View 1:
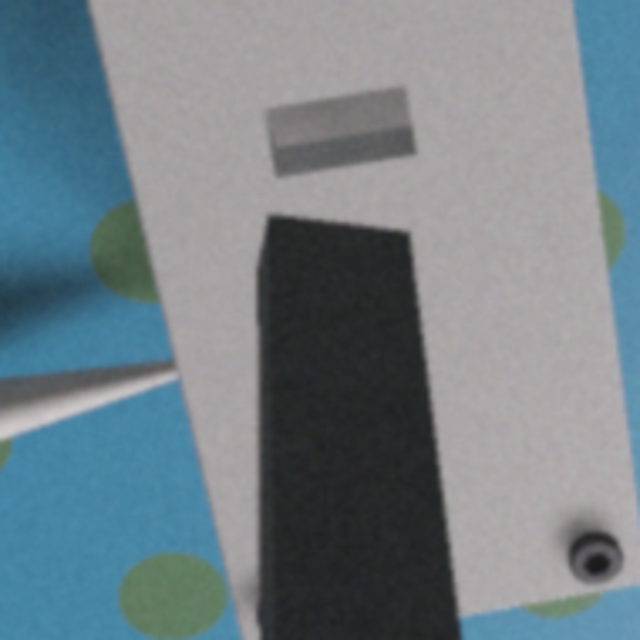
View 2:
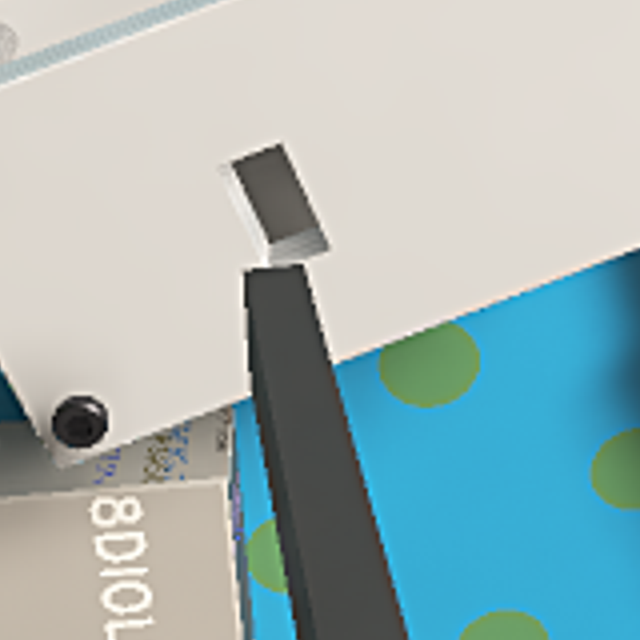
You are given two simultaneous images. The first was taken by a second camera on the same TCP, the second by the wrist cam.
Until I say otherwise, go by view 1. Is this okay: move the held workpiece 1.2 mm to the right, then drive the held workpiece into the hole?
No. Swing the held workpiece's tail end 7° toward the viewer, pivoting on its leading end. Roll it 20° anticlockwise, as seen from its tail end. Then make that move, and push it straight in.

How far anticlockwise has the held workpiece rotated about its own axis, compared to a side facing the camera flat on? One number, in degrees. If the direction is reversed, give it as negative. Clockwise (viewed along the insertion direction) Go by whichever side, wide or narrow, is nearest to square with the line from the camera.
-14
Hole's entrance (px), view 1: [340, 132]
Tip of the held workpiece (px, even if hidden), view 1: [333, 244]
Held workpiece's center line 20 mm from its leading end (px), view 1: [342, 387]
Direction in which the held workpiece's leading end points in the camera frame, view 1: [-0.13, -0.51, 0.85]
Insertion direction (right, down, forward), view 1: [-0.12, -0.39, 0.91]
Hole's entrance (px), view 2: [274, 209]
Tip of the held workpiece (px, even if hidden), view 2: [275, 321]
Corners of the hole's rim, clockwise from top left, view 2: [216, 167], [281, 142], [331, 249], [268, 274]
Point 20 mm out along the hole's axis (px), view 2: [270, 293]
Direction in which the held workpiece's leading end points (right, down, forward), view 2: [-0.26, -0.31, 0.91]
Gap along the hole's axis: 23.7 mm
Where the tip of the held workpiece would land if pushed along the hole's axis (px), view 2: [279, 218]
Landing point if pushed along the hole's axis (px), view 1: [328, 135]
